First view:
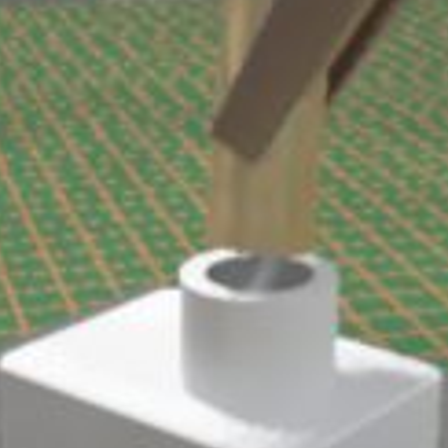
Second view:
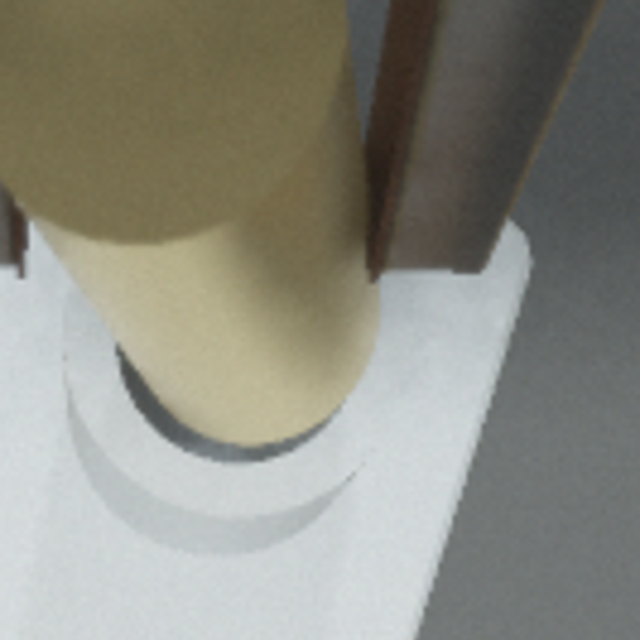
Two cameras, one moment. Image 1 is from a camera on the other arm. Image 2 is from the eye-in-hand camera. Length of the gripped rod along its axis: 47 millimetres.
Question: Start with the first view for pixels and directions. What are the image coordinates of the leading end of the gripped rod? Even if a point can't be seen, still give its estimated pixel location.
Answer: [258, 248]
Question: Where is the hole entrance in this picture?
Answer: [259, 272]
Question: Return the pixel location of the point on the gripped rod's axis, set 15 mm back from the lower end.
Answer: [264, 167]
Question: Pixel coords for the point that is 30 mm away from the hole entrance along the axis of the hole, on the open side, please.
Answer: [260, 116]
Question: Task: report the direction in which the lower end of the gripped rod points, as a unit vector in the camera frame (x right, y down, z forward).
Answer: [-0.08, 0.99, 0.12]
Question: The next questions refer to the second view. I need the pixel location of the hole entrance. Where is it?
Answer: [239, 337]
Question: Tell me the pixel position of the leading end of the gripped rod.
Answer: [255, 317]
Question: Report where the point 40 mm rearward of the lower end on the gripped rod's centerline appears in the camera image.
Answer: [171, 99]
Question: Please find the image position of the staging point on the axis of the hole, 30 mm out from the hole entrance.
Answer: [282, 198]
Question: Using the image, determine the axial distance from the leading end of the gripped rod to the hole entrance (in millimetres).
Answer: 5.2 mm
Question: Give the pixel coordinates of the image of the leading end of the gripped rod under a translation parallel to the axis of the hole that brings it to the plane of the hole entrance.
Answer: [249, 336]
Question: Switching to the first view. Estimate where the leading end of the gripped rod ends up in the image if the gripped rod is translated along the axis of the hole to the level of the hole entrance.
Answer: [257, 274]
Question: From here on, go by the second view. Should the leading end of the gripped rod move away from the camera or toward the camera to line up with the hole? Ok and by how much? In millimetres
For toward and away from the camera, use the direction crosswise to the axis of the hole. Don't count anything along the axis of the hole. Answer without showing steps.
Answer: Toward, 0.3 mm
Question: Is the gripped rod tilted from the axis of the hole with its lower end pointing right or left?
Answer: Right
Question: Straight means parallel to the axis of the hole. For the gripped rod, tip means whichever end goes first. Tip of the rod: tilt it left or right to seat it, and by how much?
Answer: Left by 11.9°
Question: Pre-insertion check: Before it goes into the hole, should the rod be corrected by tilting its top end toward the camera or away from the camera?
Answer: Its top end should be tilted 4.1° away from the camera.
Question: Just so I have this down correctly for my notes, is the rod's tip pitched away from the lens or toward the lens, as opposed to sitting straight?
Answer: Away
